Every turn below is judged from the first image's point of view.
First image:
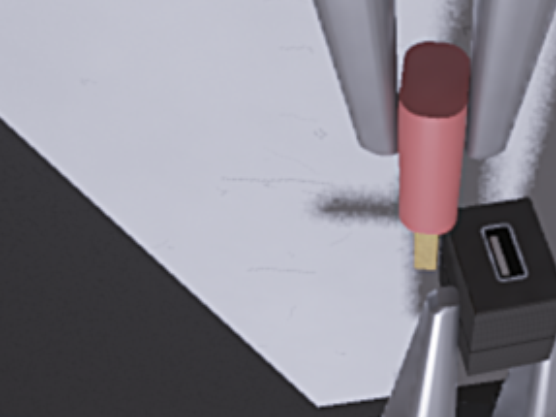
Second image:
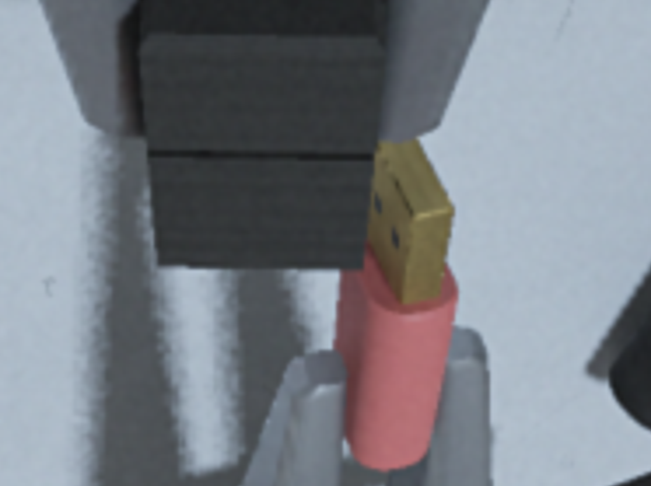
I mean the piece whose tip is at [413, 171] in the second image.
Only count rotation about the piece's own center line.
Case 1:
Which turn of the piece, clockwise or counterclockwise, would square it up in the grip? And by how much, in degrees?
Counterclockwise, 3.4°
